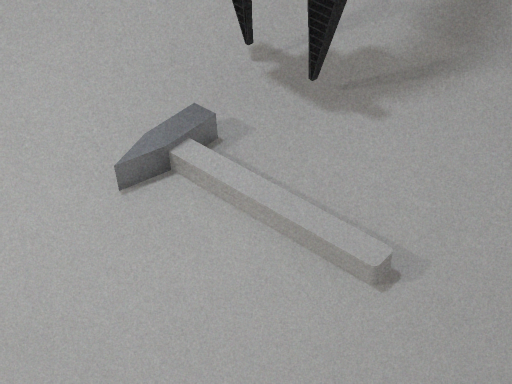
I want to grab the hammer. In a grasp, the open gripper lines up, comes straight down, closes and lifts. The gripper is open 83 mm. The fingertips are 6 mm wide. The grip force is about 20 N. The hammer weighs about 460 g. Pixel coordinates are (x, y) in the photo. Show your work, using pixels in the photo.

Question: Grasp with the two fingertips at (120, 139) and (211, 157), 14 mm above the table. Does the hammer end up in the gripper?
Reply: Way in: a finger hits the hammer at (210, 154).
Answer: No
